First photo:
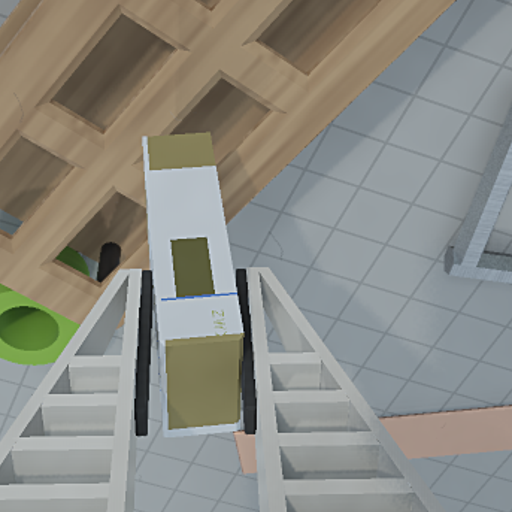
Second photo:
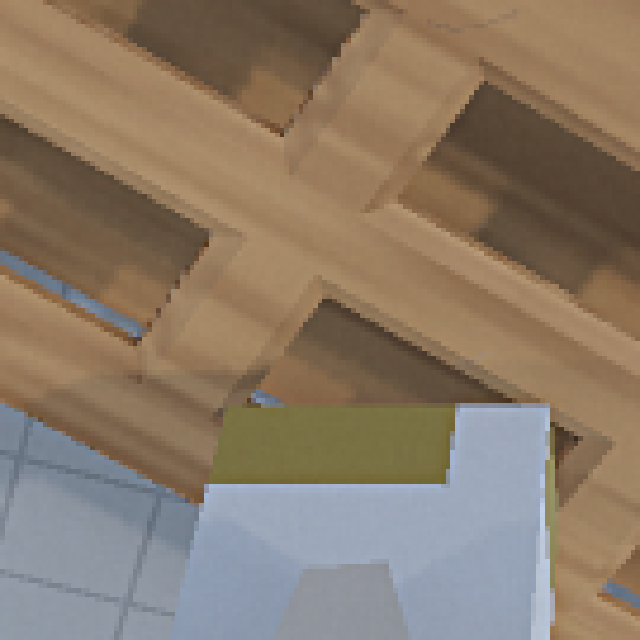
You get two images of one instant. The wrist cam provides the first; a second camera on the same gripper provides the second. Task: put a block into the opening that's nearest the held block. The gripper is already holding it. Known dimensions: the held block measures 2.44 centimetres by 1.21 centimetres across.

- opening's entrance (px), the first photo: x=208, y=140
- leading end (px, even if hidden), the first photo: x=177, y=181
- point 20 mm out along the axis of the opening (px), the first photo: x=206, y=207
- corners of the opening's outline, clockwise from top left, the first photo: x=221, y=81, x=273, y=115, x=195, y=194, x=145, y=164
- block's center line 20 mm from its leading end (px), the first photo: x=187, y=263
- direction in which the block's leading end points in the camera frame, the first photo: [-0.10, -0.60, 0.80]
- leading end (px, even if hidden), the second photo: x=395, y=459
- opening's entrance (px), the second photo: x=412, y=431
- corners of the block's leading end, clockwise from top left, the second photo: x=238, y=405, x=541, y=405, x=549, y=512, x=256, y=510
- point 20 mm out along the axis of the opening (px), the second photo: x=407, y=584
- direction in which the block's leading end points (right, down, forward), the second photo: [0.11, -0.57, 0.81]
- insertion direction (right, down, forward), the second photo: [0.03, -0.46, 0.89]
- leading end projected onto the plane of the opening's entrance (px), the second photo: x=398, y=374
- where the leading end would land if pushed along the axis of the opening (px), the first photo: x=179, y=142
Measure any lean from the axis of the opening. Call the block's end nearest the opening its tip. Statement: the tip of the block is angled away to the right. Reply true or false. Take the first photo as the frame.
false
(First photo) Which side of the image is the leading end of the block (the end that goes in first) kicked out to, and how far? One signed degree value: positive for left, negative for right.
7°
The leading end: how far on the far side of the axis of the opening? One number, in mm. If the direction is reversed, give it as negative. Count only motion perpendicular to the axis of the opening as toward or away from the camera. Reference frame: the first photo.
0.9
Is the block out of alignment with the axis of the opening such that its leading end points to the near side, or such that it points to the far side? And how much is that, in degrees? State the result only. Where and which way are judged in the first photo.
near side, 5 degrees
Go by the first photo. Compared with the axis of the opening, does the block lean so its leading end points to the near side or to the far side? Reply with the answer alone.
near side
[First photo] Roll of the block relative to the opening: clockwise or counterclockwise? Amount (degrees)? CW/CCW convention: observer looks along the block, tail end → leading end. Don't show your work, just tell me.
counterclockwise, 37 degrees
